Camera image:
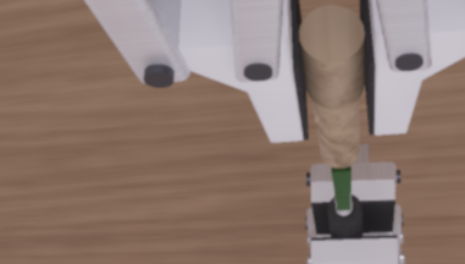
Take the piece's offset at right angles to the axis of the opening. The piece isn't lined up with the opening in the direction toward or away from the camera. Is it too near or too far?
Too near
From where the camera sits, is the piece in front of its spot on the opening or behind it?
in front
